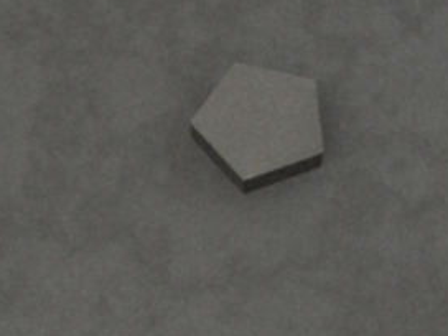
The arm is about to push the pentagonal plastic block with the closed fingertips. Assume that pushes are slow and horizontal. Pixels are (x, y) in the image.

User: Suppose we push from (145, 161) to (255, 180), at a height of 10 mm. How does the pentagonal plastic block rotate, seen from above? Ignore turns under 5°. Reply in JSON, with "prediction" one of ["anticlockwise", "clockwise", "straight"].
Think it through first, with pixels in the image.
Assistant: In the image, it goes mostly right.
The center of mass is at (260, 126).
The push's line passes below the center of mass.
Pushing right, below the center of mass, turns it counterclockwise.
Answer: {"prediction": "anticlockwise"}
